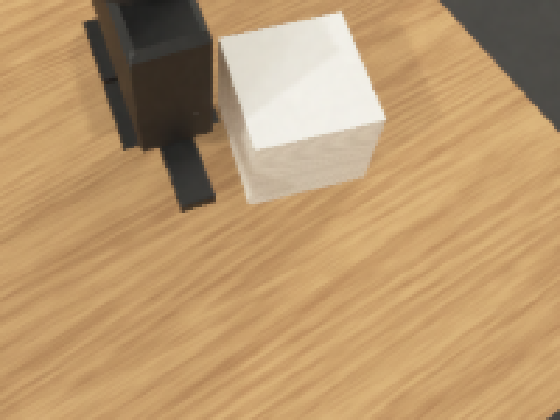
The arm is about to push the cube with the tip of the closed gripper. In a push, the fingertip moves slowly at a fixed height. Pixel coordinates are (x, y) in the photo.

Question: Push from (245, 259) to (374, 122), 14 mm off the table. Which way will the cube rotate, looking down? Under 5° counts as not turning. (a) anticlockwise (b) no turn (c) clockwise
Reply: a
